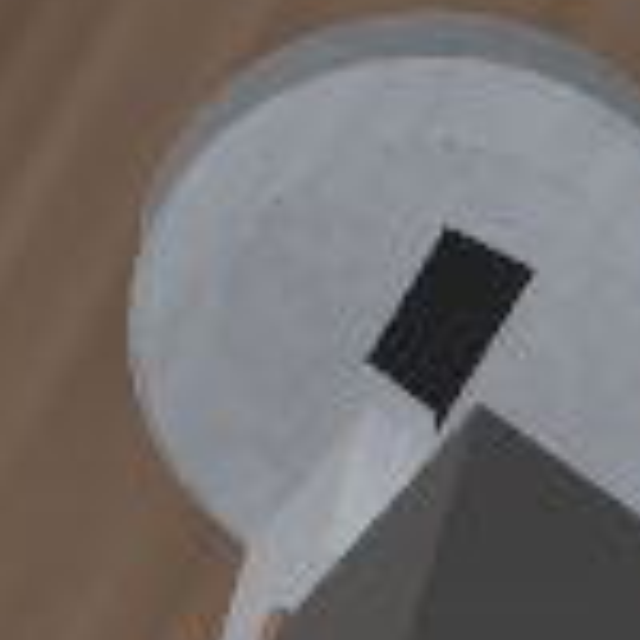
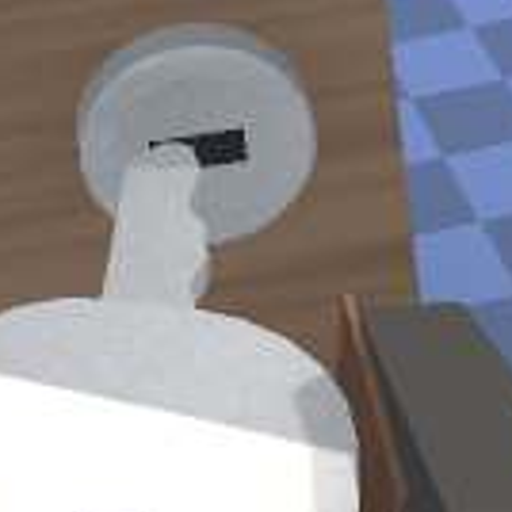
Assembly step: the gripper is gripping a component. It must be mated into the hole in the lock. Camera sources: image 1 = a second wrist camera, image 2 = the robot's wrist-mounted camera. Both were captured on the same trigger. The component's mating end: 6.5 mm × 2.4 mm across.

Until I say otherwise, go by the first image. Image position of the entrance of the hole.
(432, 344)
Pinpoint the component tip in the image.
(379, 407)
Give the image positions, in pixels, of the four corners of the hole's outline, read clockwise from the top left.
(446, 224), (536, 268), (418, 461), (329, 418)
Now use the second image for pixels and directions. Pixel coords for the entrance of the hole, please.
(198, 151)
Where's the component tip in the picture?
(176, 158)
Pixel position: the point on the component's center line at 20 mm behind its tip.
(150, 338)
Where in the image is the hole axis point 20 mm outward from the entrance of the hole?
(235, 347)
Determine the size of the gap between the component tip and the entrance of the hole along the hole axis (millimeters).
1.5 mm
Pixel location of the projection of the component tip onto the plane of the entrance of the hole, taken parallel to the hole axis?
(174, 145)
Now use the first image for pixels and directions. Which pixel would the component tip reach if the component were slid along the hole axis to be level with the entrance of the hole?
(379, 377)
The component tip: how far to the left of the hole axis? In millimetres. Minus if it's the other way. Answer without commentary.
1.5
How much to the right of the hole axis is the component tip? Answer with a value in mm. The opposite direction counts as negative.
-1.5
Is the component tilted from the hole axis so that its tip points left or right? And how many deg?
right, 9.6°
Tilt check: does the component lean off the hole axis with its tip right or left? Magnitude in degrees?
right, 9.6°
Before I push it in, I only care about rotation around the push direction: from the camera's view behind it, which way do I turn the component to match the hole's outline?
Counterclockwise
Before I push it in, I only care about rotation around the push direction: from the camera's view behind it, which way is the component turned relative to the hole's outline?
Clockwise
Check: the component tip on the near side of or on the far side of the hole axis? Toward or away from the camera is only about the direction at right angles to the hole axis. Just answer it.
far side
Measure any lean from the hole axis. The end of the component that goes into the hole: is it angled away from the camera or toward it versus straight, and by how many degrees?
Toward the camera, 6.0°
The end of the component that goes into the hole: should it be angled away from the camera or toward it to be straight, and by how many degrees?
Away from the camera, 6.0°
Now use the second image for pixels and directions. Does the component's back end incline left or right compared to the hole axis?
left
